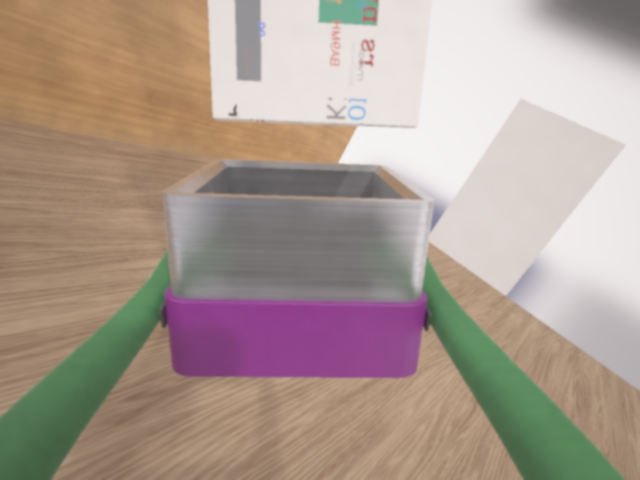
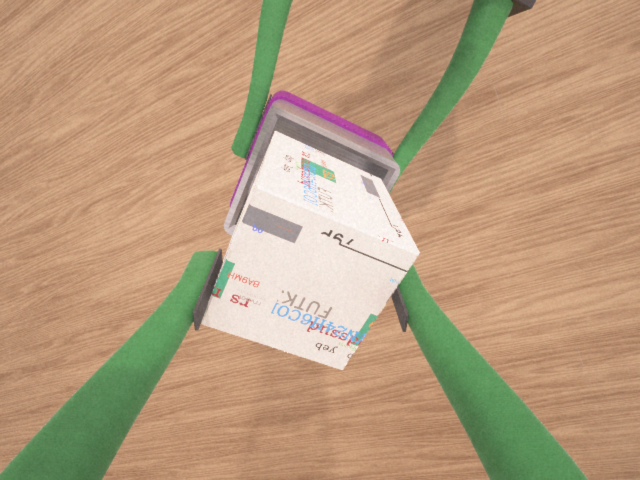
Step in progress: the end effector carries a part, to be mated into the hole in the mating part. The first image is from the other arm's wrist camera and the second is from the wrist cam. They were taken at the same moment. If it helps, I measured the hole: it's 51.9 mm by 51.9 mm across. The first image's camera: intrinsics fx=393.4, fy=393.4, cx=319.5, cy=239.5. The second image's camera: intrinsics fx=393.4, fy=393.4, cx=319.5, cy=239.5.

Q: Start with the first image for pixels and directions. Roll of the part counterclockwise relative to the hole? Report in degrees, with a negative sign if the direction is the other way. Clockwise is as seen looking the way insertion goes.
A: 0

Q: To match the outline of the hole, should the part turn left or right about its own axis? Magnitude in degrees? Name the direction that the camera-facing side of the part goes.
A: 0 degrees

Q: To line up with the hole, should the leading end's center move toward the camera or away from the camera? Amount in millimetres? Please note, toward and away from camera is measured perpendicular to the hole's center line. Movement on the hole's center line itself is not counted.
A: away, 2.7 mm

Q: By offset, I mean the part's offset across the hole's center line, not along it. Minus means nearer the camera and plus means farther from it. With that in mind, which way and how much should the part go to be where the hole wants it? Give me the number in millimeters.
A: +2.7 mm

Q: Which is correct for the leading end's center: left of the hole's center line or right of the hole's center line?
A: right

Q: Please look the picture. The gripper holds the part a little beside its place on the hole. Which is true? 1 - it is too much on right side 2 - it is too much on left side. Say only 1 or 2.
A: 1

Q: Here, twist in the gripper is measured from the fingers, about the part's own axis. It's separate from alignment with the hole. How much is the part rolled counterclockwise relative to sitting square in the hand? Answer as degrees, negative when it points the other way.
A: -23
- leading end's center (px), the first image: (314, 121)
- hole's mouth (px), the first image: (301, 175)
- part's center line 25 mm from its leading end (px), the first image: (317, 17)
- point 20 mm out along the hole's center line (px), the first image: (303, 102)
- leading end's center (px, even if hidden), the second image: (305, 204)
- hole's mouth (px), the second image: (309, 199)
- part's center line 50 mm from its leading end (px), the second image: (305, 269)
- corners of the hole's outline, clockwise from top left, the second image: (277, 119), (389, 171), (336, 266), (233, 226)
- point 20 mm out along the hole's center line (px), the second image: (310, 218)
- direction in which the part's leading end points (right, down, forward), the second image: [-0.03, -0.46, 0.89]
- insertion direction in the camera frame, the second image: [-0.03, -0.45, 0.89]
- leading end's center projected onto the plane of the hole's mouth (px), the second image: (305, 191)
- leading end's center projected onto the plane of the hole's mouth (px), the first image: (312, 177)
